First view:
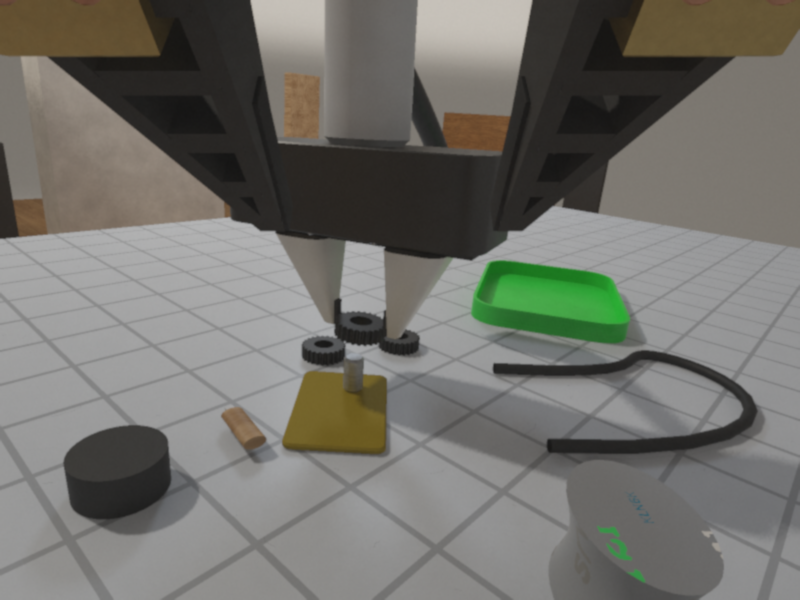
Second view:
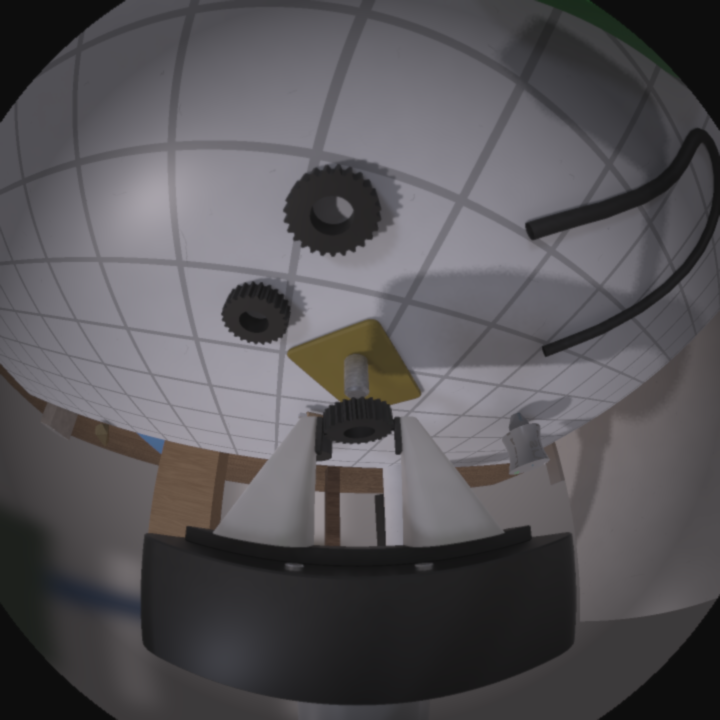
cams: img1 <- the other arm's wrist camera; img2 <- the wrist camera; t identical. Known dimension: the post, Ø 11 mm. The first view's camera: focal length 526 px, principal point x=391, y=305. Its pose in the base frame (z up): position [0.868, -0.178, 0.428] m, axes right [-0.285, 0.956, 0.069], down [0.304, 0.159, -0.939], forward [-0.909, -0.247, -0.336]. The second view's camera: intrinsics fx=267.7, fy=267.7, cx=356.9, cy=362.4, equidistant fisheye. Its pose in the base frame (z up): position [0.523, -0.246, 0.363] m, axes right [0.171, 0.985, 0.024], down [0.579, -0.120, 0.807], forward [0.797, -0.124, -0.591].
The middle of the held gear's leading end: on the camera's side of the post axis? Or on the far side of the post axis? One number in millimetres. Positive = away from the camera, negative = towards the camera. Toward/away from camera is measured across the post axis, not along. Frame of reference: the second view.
-4.6
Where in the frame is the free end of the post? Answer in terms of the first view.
x=354, y=356
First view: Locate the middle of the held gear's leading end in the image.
x=359, y=335
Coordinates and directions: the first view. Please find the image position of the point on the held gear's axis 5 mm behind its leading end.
x=360, y=326
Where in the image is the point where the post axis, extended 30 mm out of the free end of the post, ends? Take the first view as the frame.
x=356, y=304
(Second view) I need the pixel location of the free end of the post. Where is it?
x=356, y=394
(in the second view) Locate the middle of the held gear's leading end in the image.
x=357, y=413
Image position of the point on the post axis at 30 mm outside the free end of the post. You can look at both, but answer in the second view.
x=358, y=461
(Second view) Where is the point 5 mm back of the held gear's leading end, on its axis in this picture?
x=358, y=424
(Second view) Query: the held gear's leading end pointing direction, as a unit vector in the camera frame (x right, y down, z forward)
[-0.09, -0.80, 0.59]
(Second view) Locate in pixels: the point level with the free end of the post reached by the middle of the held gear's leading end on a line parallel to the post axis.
x=356, y=389
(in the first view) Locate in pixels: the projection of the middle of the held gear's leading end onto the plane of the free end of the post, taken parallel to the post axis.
x=358, y=353
